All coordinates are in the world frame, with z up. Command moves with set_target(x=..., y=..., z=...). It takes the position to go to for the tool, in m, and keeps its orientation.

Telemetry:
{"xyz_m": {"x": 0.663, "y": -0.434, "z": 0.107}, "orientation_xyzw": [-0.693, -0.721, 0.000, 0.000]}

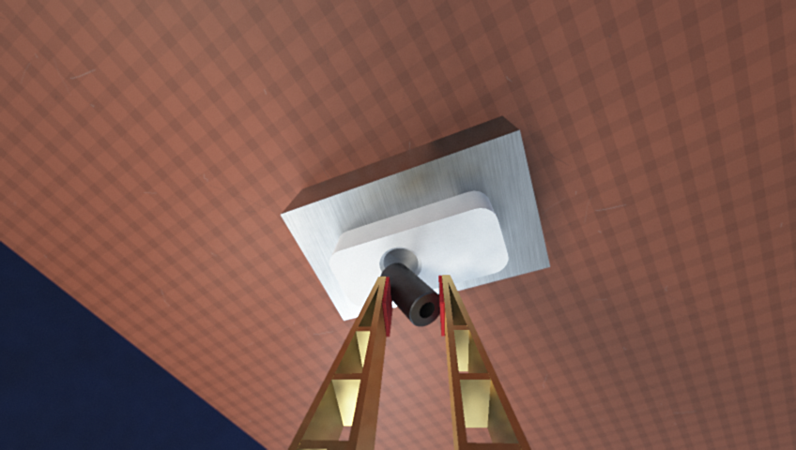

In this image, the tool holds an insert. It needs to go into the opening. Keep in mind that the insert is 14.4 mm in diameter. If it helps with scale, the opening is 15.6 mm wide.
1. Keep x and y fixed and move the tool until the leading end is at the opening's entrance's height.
set_target(x=0.663, y=-0.434, z=0.102)
